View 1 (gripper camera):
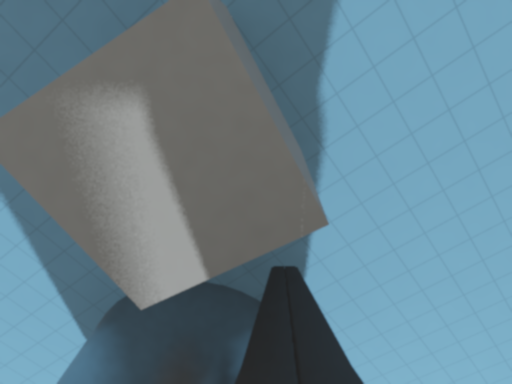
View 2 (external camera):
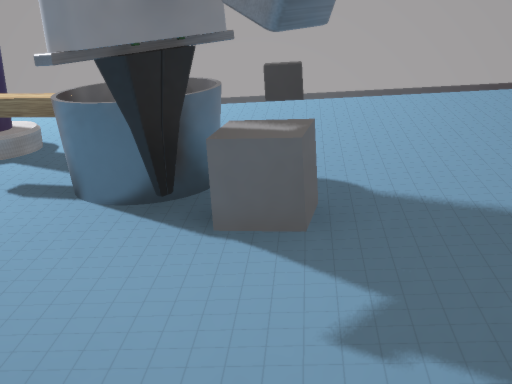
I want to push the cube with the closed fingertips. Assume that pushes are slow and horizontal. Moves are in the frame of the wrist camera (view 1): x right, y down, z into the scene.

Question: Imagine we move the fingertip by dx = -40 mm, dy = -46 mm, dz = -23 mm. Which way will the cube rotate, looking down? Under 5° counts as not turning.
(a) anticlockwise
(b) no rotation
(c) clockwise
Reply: c
